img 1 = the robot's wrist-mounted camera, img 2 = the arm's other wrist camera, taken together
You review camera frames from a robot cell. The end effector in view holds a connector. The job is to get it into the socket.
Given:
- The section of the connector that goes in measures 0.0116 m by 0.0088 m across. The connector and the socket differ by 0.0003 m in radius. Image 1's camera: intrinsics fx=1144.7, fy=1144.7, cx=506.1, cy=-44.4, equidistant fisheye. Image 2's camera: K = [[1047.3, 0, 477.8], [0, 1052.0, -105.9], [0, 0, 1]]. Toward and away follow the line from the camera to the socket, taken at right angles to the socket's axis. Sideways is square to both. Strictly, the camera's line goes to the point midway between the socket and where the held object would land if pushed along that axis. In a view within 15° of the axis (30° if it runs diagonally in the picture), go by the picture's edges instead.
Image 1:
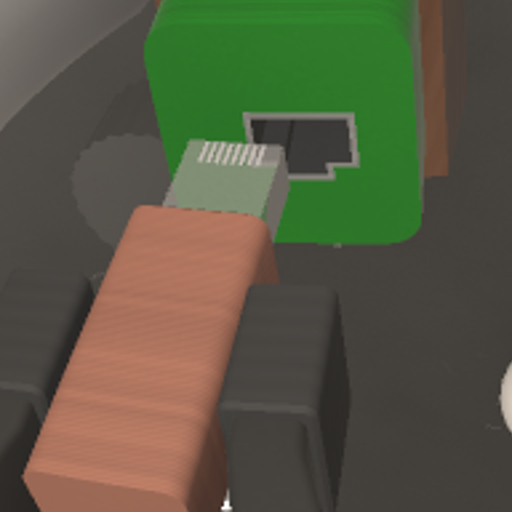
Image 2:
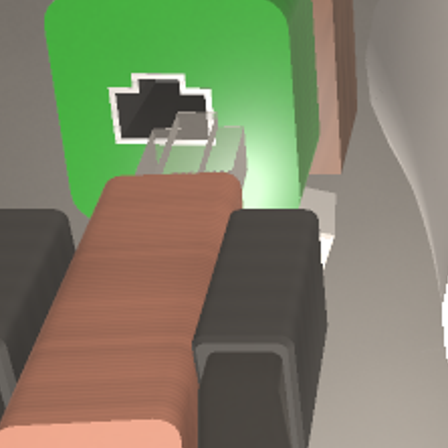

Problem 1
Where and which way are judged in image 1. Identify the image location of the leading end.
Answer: (240, 162)
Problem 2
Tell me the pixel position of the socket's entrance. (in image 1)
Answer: (301, 140)
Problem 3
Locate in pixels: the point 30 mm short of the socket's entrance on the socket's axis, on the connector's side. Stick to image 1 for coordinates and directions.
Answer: (270, 325)
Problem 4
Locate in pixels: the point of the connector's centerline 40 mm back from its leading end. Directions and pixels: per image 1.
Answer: (145, 433)
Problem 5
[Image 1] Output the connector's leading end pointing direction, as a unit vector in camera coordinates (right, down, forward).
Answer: [0.06, -0.52, 0.85]
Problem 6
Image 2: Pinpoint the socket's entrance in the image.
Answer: (162, 116)
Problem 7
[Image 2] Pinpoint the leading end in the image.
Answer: (201, 147)
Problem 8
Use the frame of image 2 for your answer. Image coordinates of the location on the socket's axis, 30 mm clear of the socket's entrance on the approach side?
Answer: (78, 267)
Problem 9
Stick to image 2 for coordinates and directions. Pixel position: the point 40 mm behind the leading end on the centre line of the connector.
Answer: (124, 388)
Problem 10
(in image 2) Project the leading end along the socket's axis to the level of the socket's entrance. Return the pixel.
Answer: (212, 124)
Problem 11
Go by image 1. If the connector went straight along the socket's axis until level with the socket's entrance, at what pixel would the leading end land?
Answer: (247, 132)
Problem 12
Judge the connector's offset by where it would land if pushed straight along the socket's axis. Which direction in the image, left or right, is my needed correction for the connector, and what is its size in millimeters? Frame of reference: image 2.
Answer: Left, 6.4 mm
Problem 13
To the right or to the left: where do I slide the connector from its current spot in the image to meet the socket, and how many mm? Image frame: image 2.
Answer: To the left, 6.4 mm
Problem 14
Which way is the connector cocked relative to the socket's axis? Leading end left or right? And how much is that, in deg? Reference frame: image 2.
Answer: left, 4°
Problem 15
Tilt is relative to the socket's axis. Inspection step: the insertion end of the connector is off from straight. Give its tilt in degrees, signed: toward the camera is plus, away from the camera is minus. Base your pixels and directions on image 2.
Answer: -2°
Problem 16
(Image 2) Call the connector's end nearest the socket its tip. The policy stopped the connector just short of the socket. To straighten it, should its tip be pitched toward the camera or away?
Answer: Its tip should be pitched toward the camera.
